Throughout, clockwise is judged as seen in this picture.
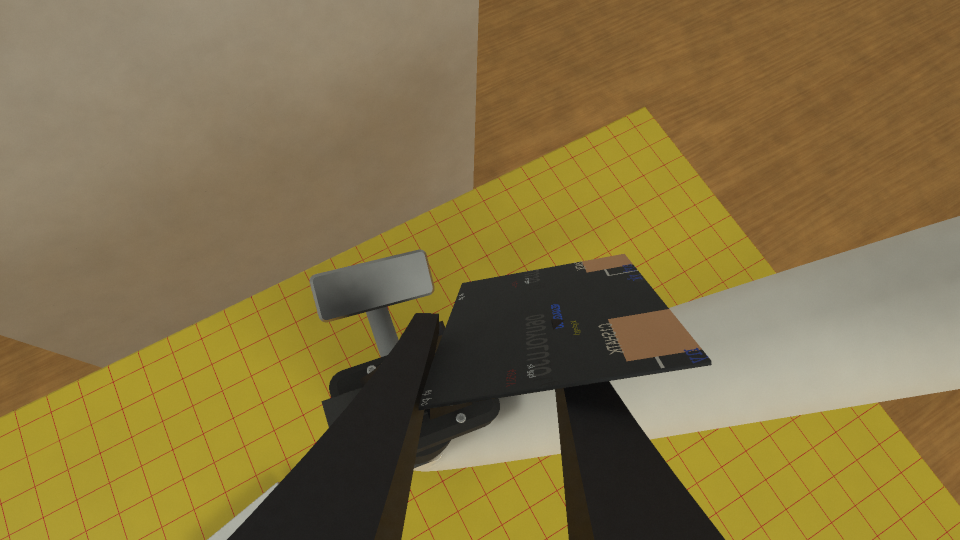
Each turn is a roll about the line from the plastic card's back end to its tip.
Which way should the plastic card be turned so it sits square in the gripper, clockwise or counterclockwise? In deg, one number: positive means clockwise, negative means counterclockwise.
14
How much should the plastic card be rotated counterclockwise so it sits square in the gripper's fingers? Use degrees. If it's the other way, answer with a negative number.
-14
